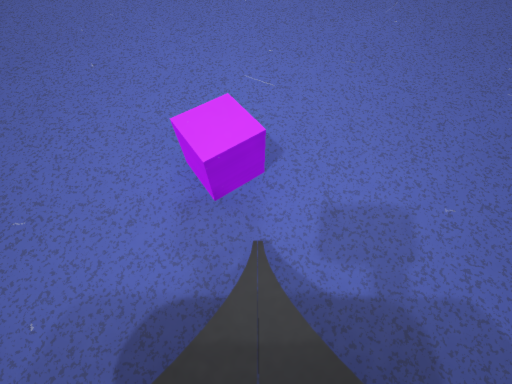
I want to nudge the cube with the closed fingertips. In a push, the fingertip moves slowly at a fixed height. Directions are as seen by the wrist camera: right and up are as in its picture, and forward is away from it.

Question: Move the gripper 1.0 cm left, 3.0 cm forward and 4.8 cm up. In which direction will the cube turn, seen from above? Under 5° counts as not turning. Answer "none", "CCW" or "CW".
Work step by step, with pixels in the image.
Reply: The push goes from (257, 243) to (240, 151).
In the image, it goes mostly up.
The center of mass is at (221, 147). Projected to the push's height, it's at (223, 161).
The push's line passes right of the center of mass.
Pushing up, right of the center of mass, turns it counterclockwise.
Answer: CCW
